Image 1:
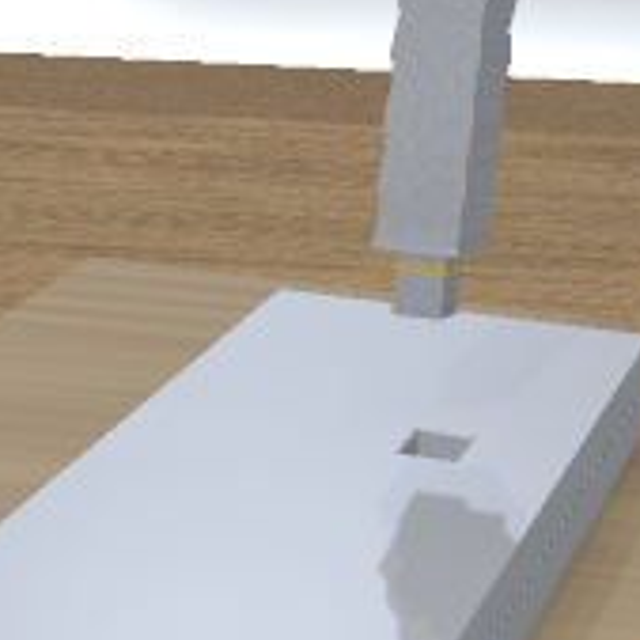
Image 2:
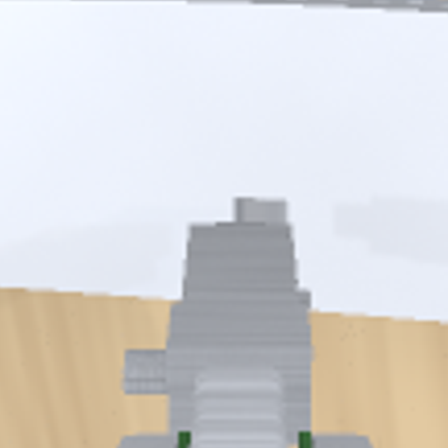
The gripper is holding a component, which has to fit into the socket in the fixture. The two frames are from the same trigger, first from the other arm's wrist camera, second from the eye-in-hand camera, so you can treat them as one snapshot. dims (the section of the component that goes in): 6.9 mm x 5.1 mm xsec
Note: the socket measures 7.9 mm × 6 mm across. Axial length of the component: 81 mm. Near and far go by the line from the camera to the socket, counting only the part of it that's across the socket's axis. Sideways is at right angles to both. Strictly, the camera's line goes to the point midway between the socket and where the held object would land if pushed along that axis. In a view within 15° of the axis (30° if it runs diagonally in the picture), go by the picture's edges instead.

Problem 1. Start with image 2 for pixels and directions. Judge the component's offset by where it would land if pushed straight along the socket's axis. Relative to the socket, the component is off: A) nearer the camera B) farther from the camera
A

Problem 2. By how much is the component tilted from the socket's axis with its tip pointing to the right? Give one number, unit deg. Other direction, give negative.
-10

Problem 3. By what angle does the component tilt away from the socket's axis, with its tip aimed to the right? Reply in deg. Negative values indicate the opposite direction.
-10
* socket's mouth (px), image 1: [436, 443]
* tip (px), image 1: [424, 314]
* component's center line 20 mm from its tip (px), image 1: [445, 115]
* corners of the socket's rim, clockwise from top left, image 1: [419, 427], [473, 435], [454, 460], [398, 452]
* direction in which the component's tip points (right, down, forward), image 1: [-0.09, 0.96, 0.25]
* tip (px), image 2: [240, 238]
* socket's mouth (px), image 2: [259, 219]
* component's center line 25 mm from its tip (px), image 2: [240, 310]
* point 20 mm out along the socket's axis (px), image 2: [231, 268]
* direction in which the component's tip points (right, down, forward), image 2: [0.00, -0.47, 0.88]
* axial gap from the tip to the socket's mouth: 13.8 mm
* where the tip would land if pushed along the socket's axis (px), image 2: [259, 206]
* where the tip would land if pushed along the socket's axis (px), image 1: [417, 441]
